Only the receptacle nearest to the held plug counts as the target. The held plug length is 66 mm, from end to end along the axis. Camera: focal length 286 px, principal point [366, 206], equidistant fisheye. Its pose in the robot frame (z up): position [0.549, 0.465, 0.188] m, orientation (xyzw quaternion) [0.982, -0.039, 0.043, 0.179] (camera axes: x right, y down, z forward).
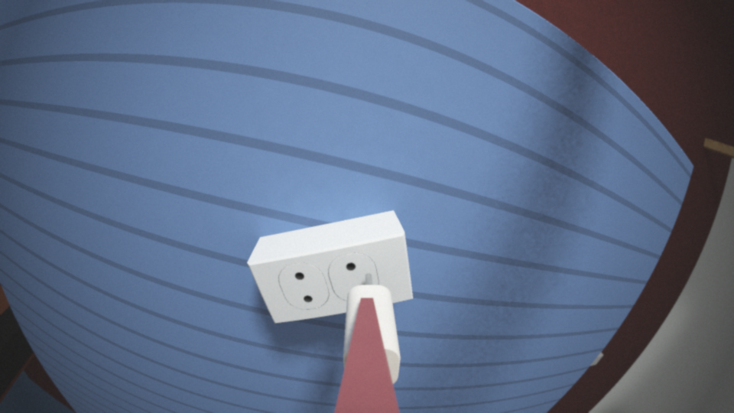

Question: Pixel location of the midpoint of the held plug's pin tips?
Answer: [368, 288]
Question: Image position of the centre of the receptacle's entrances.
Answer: [353, 278]
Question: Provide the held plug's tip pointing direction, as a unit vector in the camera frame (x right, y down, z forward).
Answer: [-0.02, -0.33, 0.94]
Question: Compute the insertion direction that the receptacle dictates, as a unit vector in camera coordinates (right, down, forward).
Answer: [-0.10, -0.35, 0.93]
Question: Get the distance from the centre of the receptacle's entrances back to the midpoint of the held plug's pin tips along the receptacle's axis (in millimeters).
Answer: 4.6
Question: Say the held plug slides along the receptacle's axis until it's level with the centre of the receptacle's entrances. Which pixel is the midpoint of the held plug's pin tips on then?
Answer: [367, 283]
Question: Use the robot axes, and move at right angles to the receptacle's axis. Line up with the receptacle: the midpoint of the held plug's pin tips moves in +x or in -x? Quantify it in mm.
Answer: 8.5 mm -x
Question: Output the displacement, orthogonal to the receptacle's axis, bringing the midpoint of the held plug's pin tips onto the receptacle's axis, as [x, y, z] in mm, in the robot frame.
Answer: [-8.5, 5.1, 0.0]
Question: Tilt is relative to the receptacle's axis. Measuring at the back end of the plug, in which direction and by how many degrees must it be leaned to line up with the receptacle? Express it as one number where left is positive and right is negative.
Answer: -4°
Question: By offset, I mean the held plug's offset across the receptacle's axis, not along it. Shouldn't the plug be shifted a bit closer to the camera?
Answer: Yes
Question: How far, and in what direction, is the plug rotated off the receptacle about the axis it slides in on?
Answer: 10 degrees clockwise
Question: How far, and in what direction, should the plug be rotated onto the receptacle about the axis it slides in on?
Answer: 10 degrees counterclockwise
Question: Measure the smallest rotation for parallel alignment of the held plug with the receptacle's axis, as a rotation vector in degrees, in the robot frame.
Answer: [1, 4, 0]
